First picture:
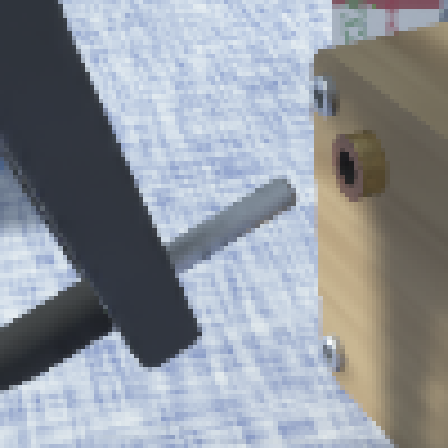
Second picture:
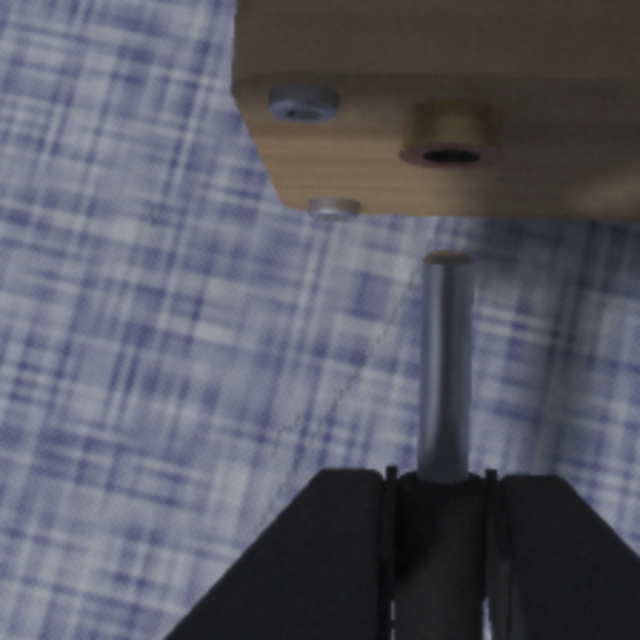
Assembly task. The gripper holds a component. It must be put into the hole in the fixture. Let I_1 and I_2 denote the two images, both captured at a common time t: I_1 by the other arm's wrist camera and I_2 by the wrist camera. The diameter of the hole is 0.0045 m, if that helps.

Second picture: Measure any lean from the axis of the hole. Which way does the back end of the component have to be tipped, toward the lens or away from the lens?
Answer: Toward the lens
